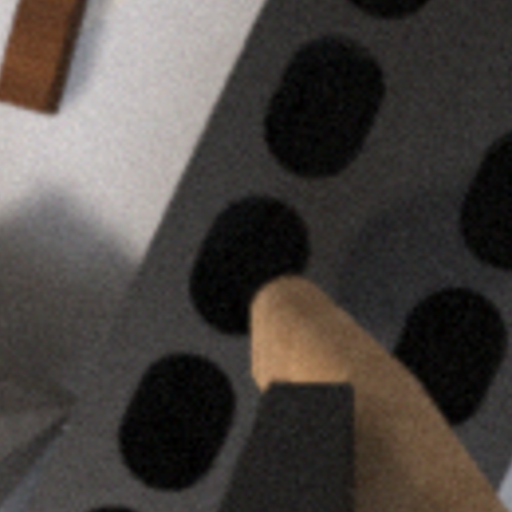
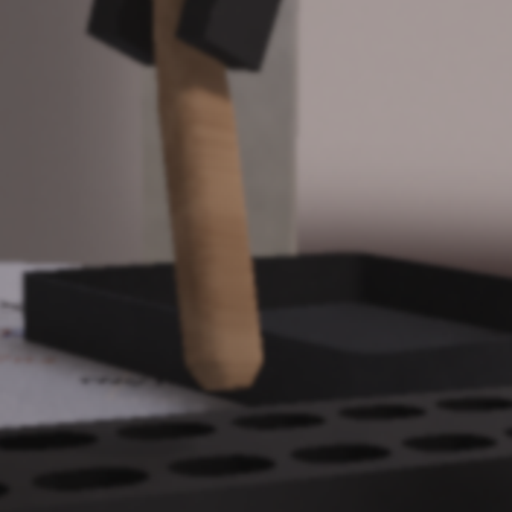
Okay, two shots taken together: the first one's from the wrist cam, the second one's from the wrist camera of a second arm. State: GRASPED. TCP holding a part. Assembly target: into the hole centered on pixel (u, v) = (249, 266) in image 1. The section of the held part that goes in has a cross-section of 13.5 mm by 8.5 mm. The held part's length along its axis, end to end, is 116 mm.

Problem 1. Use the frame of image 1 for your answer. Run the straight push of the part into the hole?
Not yet. Swing the part's tail end 16° left and 7° up in the image, pivoting on its leading end. Roll it 25° clockwise, as seen from its tail end. Move the part 5 mm left and 7 mm up in the image. Then push it straight in.
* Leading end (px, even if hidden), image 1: (284, 331)
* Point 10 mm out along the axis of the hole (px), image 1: (237, 269)
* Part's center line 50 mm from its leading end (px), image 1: (386, 451)
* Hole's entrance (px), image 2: (222, 465)
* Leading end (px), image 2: (227, 388)
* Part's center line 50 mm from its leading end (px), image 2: (192, 81)
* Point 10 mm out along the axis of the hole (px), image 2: (222, 403)
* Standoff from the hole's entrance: 11 mm
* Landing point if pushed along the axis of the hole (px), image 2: (227, 452)
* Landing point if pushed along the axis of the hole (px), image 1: (294, 324)
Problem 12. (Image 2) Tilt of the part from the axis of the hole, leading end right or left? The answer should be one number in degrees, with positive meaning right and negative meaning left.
+6
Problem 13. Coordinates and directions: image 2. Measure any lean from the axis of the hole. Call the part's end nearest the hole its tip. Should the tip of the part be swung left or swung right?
It should be swung left.
